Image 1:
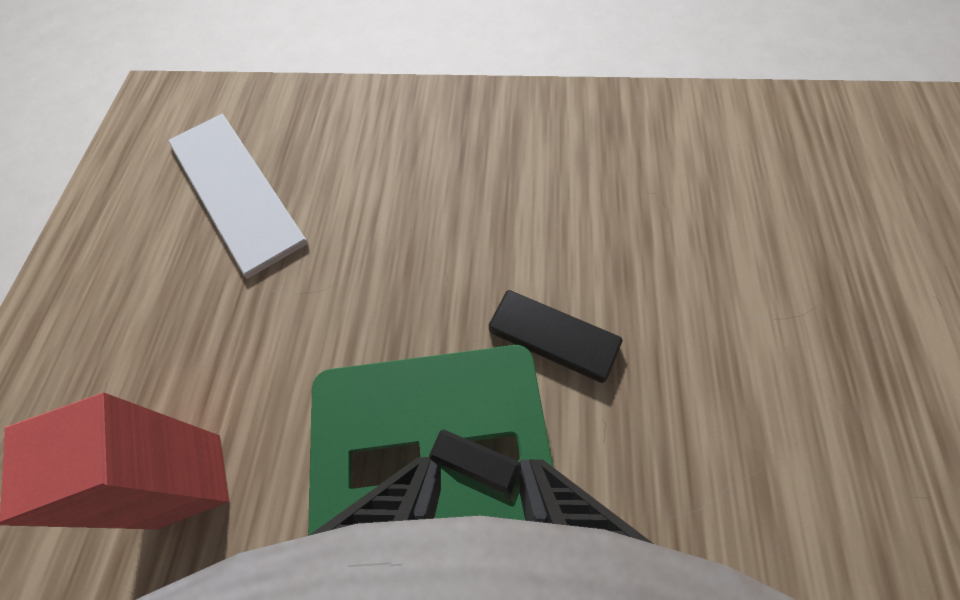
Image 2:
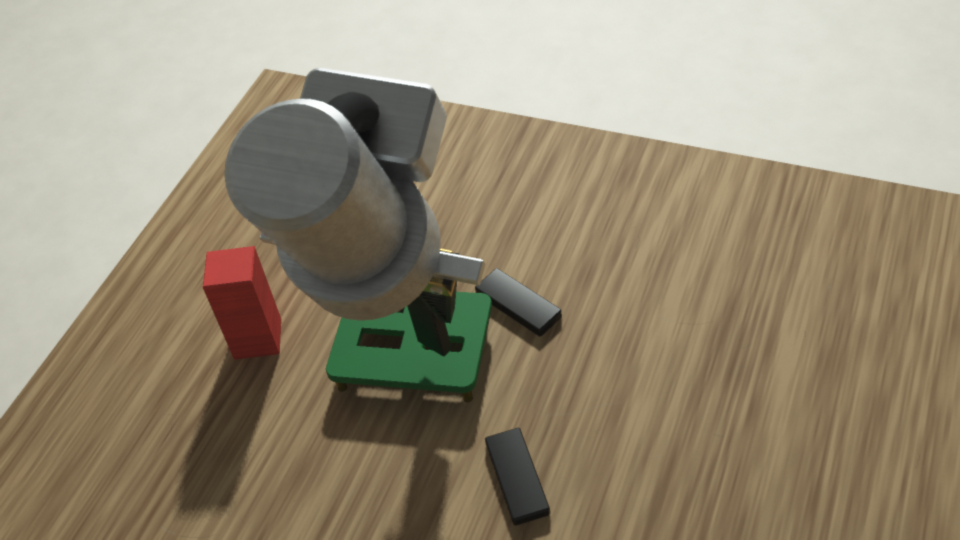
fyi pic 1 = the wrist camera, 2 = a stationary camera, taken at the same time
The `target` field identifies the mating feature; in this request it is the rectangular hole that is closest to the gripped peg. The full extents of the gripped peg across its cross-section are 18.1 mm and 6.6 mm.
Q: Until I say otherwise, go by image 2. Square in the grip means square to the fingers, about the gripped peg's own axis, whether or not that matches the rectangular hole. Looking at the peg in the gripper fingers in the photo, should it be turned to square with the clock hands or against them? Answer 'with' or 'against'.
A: against
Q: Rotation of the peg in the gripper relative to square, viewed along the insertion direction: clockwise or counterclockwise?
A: Clockwise
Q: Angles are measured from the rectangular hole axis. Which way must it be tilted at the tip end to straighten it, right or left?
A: left
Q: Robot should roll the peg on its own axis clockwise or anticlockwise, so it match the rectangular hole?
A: anticlockwise
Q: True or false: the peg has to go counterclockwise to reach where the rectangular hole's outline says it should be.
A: True.
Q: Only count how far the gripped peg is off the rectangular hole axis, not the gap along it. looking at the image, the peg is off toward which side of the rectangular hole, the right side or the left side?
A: the left side
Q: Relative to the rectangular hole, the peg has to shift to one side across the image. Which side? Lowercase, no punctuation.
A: right
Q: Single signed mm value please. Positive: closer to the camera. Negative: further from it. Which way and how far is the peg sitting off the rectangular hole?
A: 9.7
